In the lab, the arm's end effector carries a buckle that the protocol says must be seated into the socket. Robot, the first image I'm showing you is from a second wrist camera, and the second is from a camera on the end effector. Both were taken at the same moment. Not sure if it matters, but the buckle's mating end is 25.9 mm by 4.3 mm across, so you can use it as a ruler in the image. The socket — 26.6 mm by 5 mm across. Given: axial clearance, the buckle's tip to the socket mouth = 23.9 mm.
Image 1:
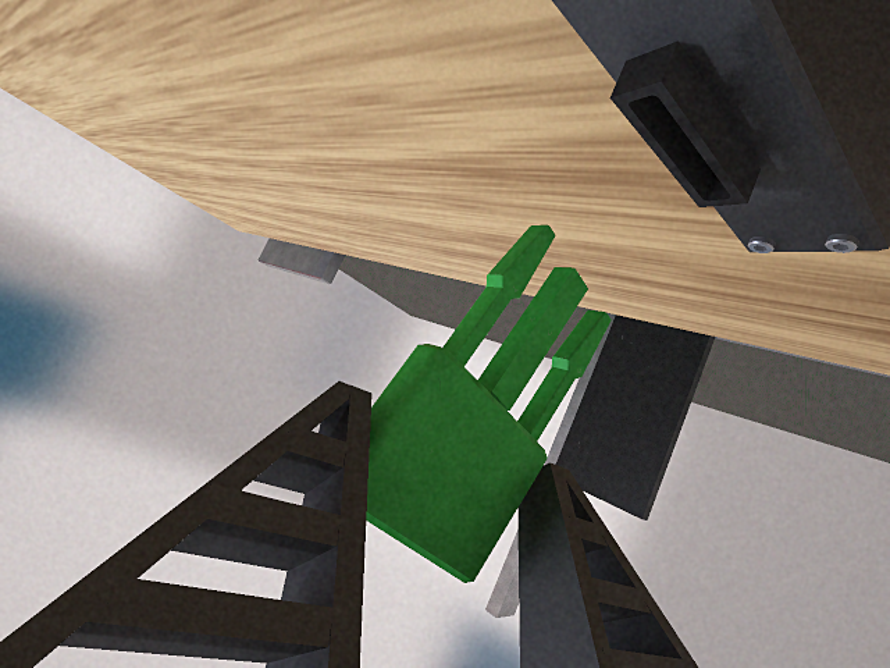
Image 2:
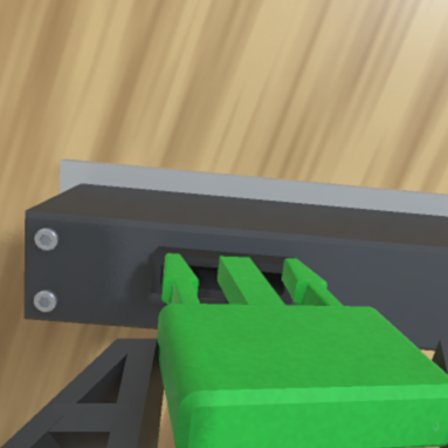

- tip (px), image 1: (572, 276)
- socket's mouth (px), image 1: (682, 153)
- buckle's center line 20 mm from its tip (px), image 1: (509, 370)
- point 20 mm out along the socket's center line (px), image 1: (638, 263)
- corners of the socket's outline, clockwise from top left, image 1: (626, 102), (655, 93), (732, 198), (704, 201)
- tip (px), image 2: (232, 268)
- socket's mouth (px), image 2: (223, 279)
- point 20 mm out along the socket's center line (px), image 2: (215, 312)
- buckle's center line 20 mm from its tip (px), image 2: (260, 311)
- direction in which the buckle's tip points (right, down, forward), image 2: [-0.28, -0.24, 0.93]
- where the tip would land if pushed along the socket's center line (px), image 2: (238, 236)
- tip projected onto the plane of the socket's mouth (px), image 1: (623, 154)

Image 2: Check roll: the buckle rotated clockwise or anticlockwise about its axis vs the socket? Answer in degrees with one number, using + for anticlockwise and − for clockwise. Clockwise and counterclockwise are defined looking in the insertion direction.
-1

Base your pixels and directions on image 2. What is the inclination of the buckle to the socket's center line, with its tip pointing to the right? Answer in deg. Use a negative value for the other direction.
-14

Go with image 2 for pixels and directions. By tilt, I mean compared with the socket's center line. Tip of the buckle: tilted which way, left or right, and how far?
14° to the left

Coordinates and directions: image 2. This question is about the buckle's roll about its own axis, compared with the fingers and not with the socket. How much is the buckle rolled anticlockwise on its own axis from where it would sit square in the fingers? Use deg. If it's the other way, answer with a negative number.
-7

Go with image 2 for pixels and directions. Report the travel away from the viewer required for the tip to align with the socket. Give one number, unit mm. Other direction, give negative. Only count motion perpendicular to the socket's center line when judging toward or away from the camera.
10

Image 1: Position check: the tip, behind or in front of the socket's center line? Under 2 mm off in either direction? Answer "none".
behind

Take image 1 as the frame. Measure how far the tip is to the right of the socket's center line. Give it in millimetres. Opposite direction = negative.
-9

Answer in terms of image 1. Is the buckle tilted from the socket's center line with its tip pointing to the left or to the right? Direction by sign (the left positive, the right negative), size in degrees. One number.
-9

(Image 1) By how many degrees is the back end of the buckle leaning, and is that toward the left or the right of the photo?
9°, toward the left.
